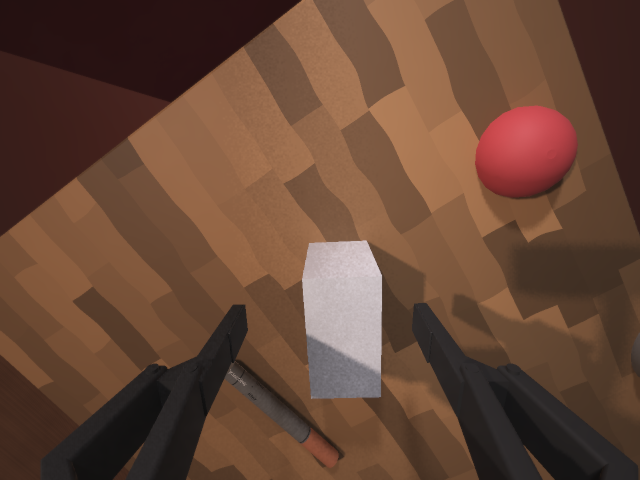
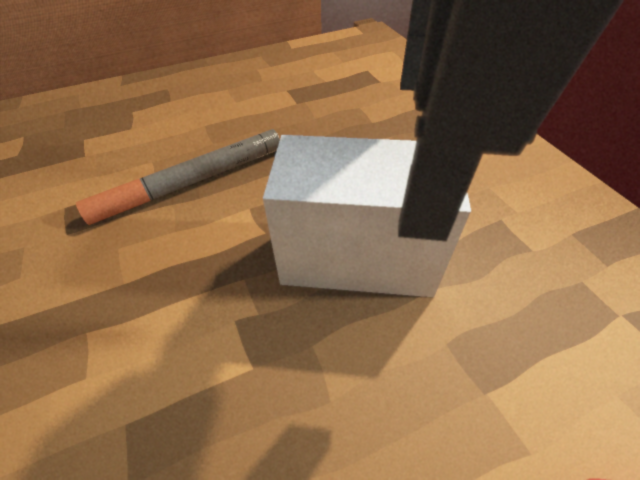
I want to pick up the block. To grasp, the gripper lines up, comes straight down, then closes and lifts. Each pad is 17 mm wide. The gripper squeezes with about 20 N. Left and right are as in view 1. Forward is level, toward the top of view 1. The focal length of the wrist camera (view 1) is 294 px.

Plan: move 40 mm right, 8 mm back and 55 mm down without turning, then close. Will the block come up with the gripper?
No.
